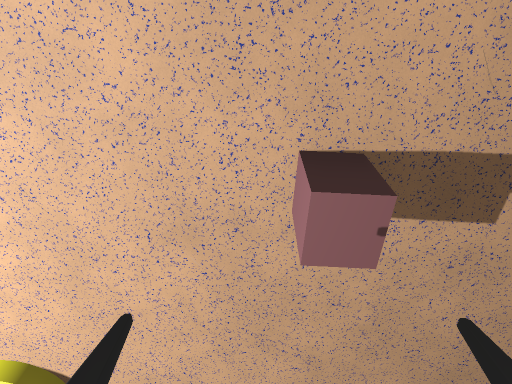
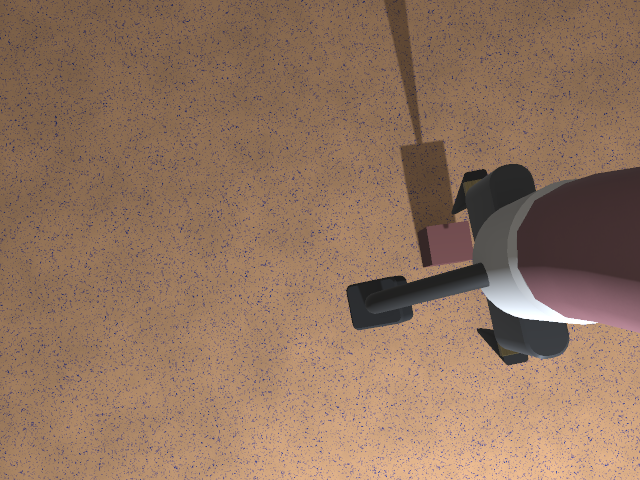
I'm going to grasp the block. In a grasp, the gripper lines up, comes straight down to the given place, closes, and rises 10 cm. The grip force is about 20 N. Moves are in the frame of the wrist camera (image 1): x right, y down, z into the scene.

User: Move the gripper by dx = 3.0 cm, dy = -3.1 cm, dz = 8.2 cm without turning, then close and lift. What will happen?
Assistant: It's held firmly, and lifts cleanly.

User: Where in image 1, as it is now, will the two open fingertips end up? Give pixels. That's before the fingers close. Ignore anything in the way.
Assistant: (243, 203) and (416, 204)
